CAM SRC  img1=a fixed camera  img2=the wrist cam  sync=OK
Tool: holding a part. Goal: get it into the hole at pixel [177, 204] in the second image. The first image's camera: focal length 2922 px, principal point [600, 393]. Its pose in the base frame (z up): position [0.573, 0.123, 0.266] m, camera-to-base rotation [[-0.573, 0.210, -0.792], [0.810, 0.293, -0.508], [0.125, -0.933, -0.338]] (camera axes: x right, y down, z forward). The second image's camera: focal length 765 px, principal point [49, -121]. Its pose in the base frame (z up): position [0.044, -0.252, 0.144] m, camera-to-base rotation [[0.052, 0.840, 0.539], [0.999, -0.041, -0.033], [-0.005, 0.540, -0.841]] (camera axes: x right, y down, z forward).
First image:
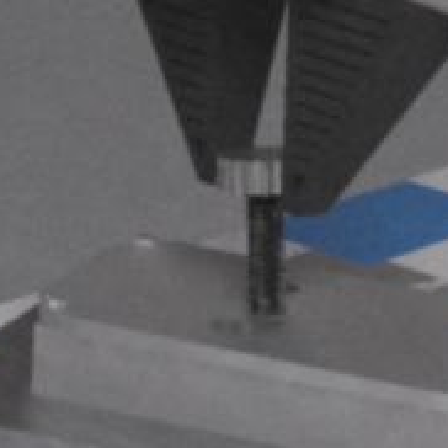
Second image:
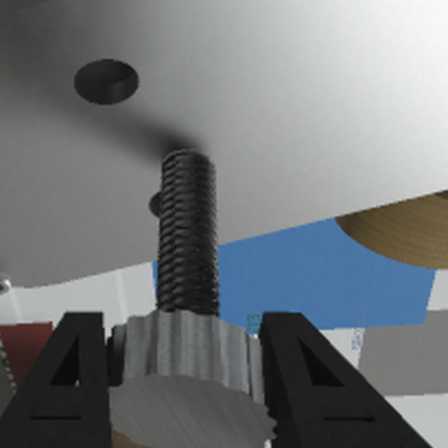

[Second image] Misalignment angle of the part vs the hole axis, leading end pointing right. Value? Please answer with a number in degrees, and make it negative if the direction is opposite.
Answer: 8.6
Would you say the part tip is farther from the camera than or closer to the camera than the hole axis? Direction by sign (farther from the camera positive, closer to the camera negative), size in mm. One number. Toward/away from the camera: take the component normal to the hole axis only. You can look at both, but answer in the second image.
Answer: -10.1
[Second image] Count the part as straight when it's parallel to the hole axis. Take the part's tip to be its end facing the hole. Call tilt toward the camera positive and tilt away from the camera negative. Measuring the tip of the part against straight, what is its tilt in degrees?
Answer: -1.7°
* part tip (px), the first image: [267, 315]
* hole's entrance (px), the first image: [228, 326]
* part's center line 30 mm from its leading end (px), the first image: [263, 168]
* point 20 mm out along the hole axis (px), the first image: [236, 231]
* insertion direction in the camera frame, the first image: [-0.13, 0.93, 0.34]
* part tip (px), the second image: [188, 165]
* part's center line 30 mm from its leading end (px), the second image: [186, 389]
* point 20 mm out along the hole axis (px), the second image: [198, 340]
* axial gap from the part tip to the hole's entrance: 0.7 mm
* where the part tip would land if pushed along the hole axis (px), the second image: [187, 160]
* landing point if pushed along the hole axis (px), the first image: [266, 318]
